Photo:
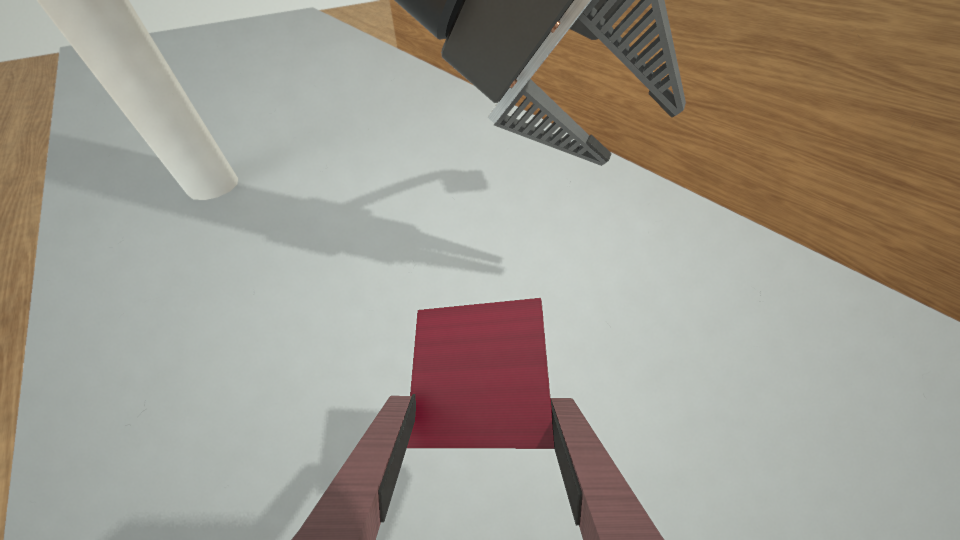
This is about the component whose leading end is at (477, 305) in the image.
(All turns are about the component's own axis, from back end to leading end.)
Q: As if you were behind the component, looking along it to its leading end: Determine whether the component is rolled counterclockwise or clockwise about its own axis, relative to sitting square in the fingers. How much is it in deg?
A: counterclockwise, 15°

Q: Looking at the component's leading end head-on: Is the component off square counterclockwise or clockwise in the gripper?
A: clockwise
